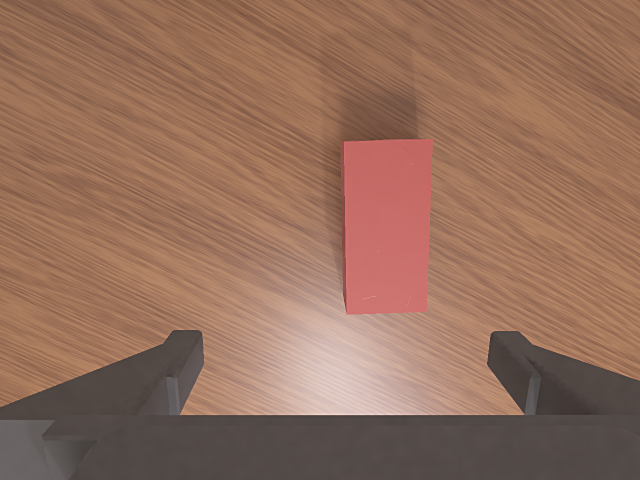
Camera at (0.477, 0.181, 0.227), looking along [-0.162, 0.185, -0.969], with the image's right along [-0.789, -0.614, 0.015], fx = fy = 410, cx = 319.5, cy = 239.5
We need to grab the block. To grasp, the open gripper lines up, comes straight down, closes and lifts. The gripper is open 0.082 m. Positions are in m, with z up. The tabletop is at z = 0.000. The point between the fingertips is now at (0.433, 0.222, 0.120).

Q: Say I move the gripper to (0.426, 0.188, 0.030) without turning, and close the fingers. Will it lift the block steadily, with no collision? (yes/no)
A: no
